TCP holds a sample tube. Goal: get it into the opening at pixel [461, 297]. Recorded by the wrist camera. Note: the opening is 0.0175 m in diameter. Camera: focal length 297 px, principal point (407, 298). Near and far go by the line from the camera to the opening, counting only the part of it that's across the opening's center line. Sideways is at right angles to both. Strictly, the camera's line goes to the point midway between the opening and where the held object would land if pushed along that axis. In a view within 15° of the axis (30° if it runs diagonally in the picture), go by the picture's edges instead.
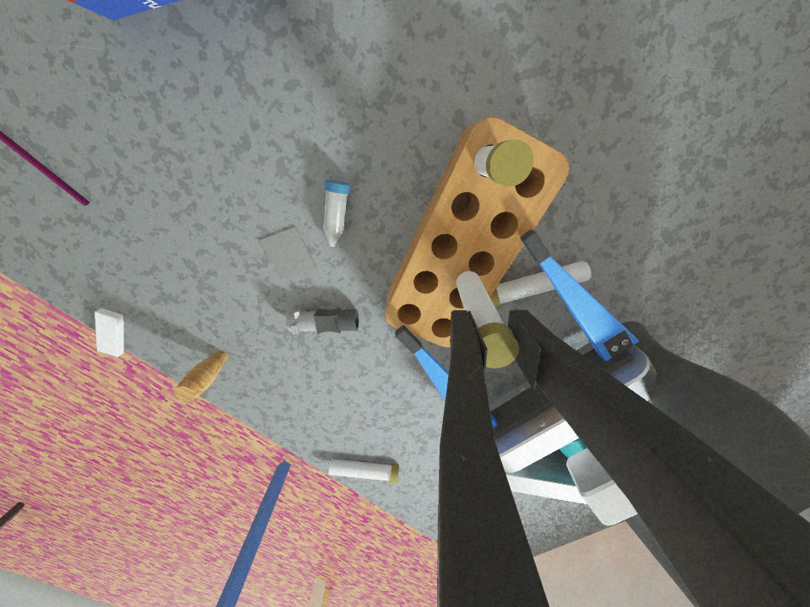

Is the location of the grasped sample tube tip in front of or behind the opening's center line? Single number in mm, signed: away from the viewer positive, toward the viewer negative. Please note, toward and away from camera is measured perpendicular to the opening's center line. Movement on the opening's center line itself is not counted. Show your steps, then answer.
Tip at (467, 281), opening at (461, 297)
Gap along the axis ≈ 3.2 mm
Pushed straight in, it lands at (467, 279)
Its miss has a component of 14.7 px toward the viewer
Scale that way ≈ 1.27 px/mm
Offset = 14.7 / 1.27 = 11.6 mm
=> -11.6
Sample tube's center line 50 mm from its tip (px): (483, 317)
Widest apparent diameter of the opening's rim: 25 px
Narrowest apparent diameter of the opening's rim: 21 px
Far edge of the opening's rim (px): (465, 307)
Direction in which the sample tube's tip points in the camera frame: [0.02, -0.44, 0.90]
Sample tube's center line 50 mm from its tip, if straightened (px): (483, 317)
